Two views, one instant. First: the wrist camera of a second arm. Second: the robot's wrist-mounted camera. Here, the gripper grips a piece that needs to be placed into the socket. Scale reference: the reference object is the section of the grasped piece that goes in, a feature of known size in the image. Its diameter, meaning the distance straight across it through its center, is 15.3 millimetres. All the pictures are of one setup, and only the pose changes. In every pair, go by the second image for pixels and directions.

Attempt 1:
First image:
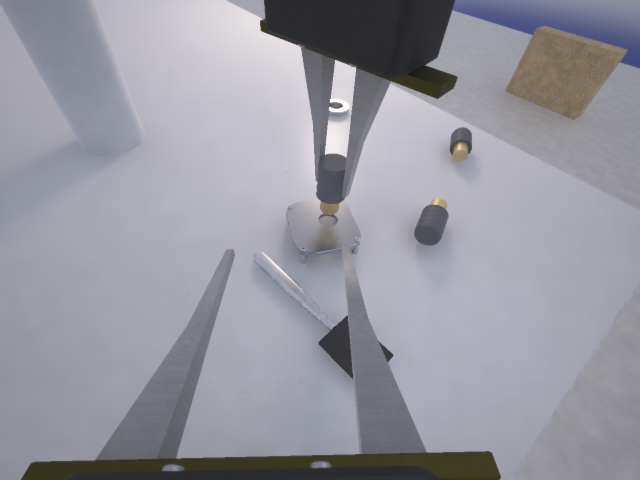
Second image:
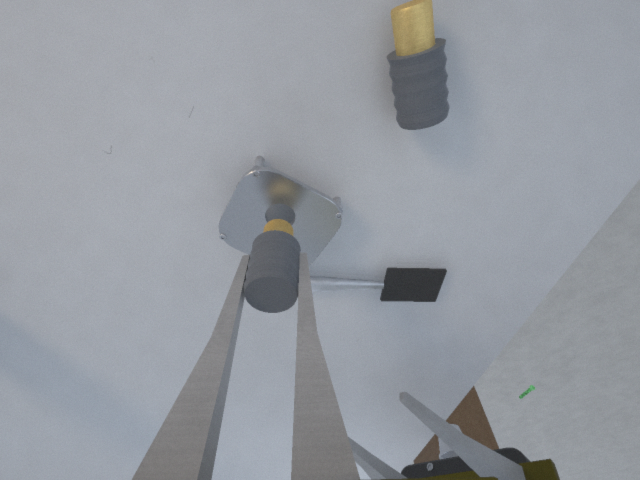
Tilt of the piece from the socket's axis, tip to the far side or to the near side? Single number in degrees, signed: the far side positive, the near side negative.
0
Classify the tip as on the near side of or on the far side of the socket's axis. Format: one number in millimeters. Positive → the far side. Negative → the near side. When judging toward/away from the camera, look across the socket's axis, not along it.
0.0
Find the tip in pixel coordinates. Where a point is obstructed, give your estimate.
(278, 230)
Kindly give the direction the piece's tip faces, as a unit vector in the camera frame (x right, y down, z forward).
[0.00, -0.62, 0.78]

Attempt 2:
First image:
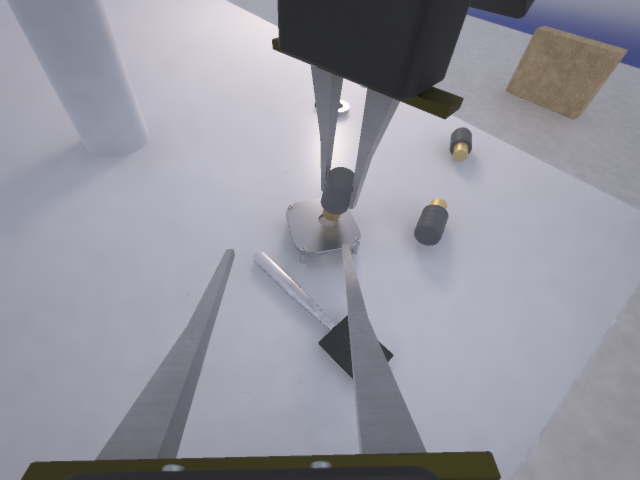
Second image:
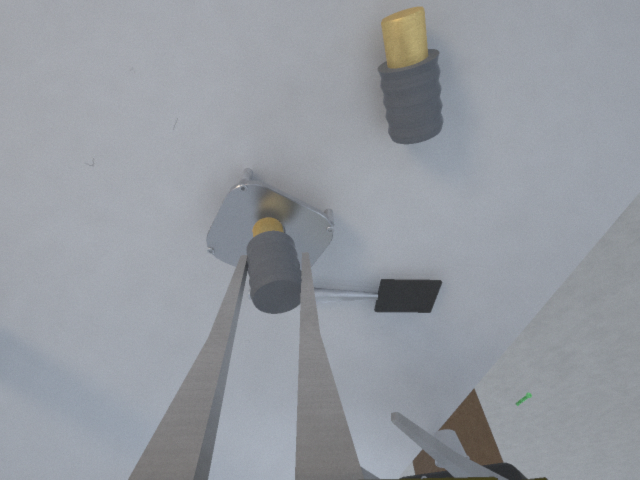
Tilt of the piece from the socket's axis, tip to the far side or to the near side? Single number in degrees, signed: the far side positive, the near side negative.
-1
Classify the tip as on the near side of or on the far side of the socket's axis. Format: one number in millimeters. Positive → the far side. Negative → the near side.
-3.9
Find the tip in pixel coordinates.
(267, 228)
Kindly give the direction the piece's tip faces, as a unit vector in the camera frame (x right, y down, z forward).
[-0.19, -0.67, 0.72]

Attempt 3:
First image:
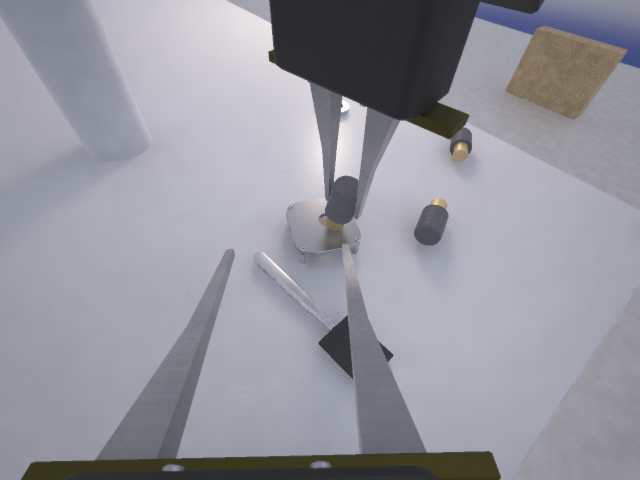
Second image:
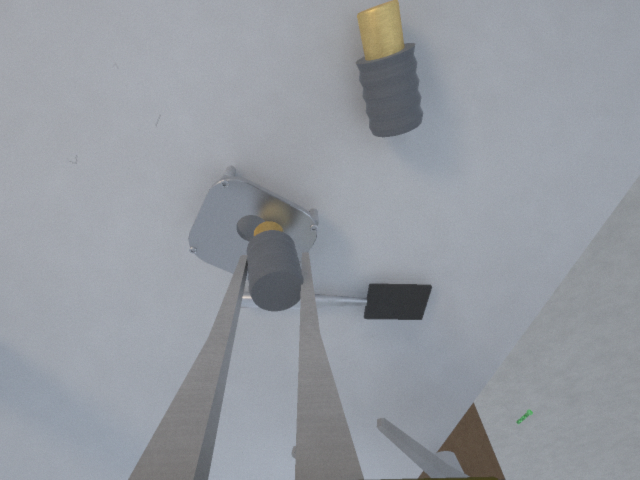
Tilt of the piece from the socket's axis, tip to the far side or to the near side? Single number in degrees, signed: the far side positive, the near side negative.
+3
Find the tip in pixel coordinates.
(268, 233)
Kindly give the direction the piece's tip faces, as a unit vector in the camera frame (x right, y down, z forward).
[-0.18, -0.56, 0.81]

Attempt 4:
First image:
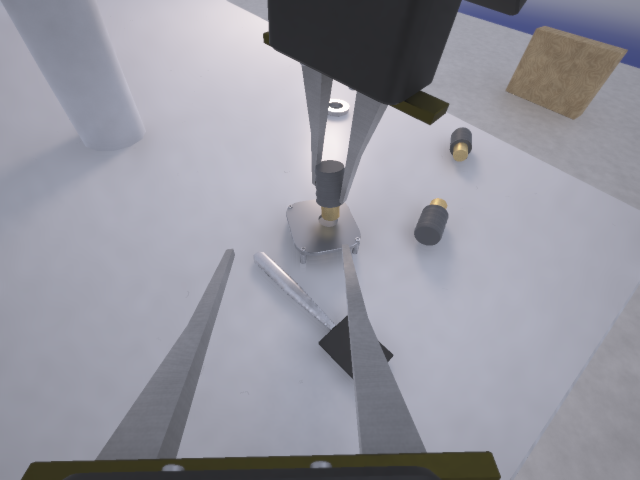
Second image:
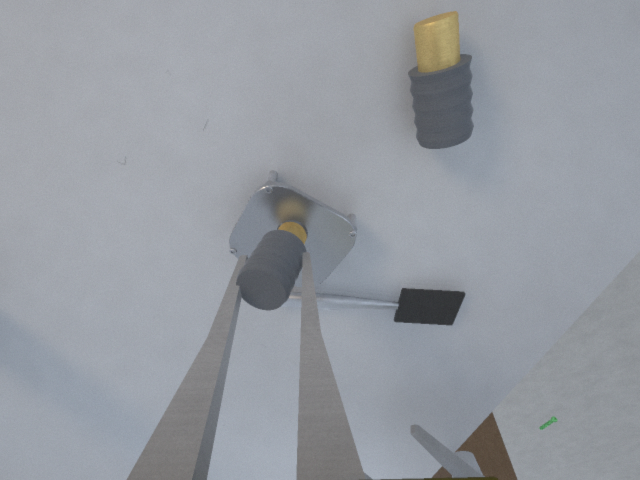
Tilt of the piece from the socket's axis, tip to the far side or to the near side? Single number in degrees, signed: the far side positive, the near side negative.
+2
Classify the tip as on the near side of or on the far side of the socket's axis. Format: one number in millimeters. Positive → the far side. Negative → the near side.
-2.0
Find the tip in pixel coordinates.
(292, 234)
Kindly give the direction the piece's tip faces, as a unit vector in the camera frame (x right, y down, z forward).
[0.24, -0.54, 0.81]
